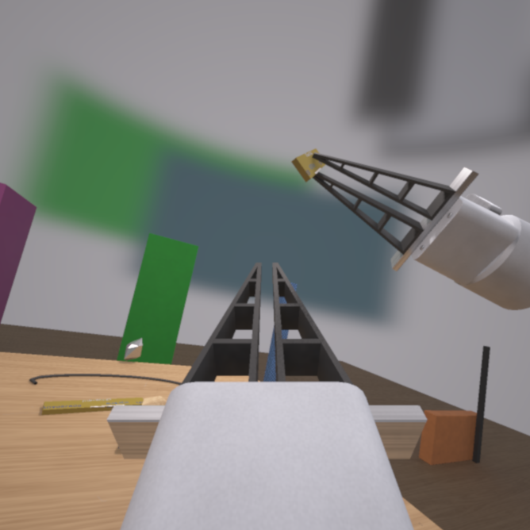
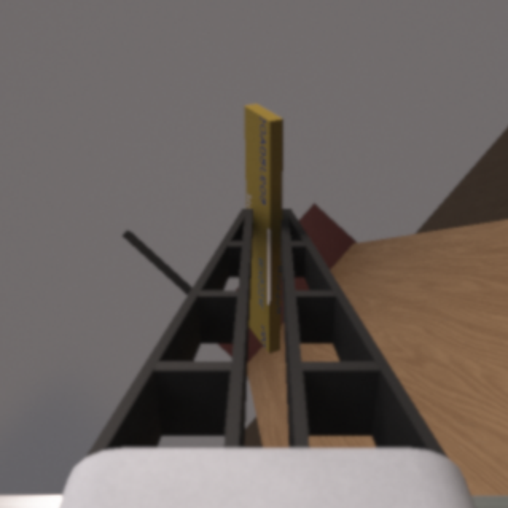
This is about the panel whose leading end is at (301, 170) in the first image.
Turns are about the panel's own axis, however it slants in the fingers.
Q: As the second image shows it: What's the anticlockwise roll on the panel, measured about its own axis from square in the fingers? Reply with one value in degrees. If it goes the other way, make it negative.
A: +26.5
